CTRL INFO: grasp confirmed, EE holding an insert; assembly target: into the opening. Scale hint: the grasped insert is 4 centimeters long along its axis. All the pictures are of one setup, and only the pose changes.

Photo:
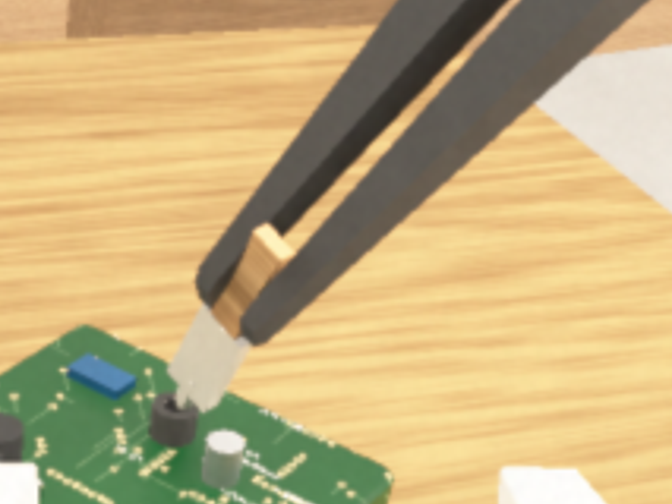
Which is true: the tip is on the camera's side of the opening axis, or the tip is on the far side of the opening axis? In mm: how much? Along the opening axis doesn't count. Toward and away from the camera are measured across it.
0 mm
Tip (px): (182, 404)
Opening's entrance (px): (175, 405)

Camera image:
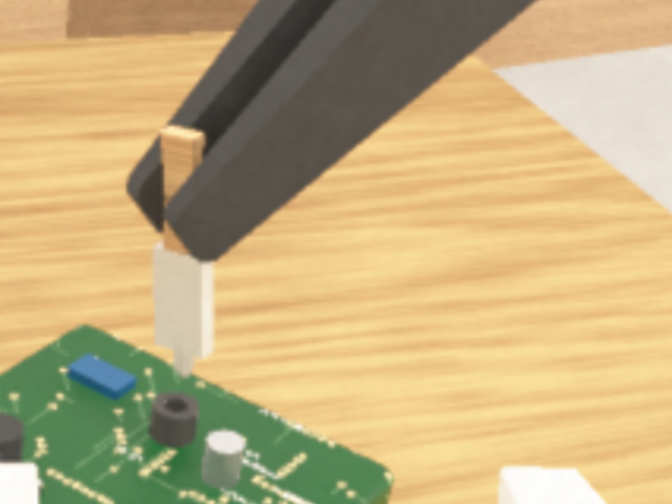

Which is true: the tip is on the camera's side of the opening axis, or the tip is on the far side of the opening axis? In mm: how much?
Far side, 1 mm
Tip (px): (184, 374)
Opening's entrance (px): (175, 405)

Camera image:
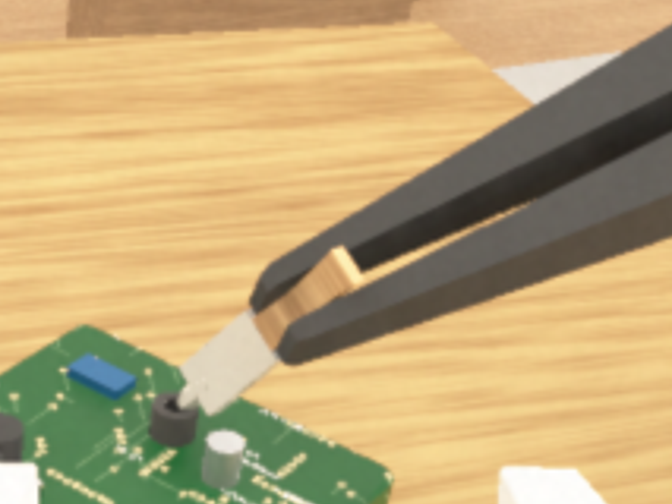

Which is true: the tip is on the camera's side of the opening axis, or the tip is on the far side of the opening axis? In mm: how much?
Camera's side, 1 mm
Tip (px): (182, 404)
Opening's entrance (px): (175, 405)
